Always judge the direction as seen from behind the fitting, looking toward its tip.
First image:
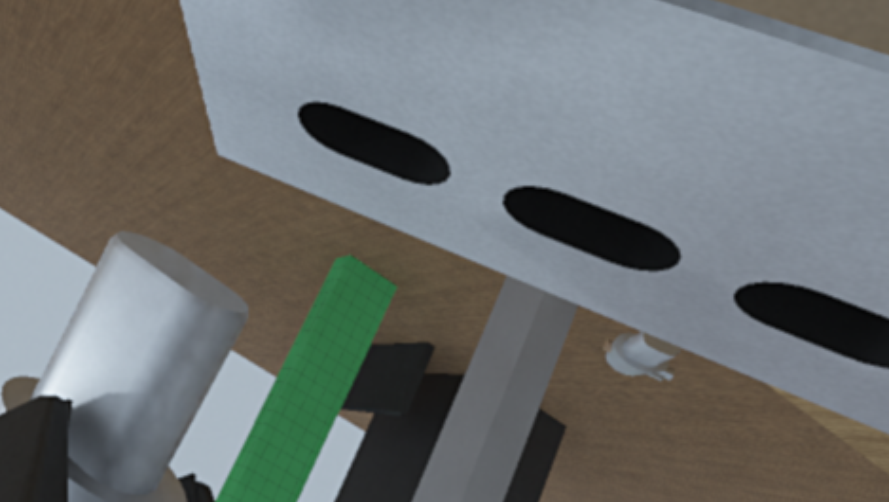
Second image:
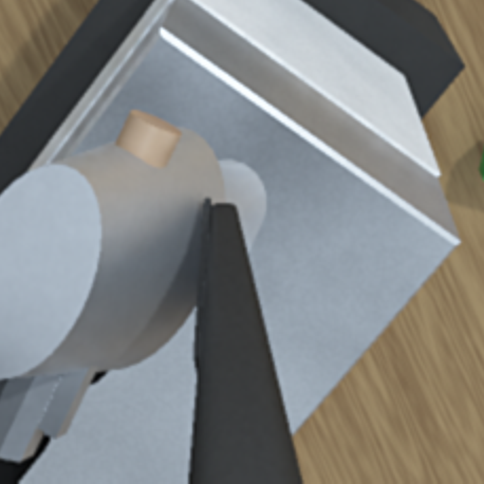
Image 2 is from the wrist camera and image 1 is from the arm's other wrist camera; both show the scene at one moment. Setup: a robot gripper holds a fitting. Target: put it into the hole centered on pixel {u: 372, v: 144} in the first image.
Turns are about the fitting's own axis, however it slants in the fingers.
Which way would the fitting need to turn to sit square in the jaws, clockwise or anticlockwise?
anticlockwise
